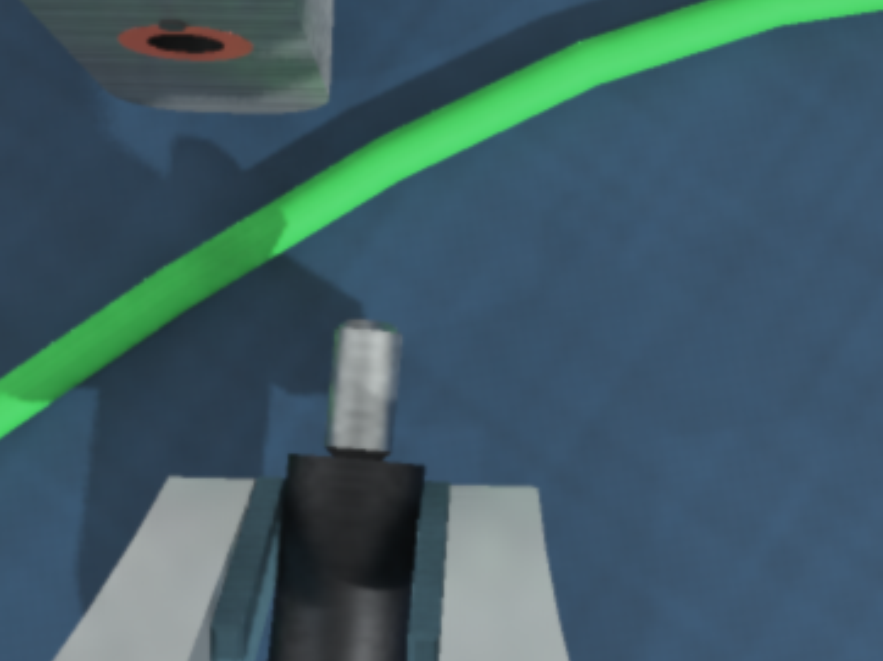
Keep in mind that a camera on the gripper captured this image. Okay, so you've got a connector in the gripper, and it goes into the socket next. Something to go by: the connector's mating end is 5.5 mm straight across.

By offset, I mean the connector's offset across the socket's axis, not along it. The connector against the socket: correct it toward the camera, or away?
toward the camera
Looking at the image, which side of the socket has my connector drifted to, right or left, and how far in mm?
Right, 15.4 mm
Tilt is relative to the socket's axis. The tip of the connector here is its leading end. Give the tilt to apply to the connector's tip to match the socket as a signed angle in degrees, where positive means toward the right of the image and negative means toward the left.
-3°
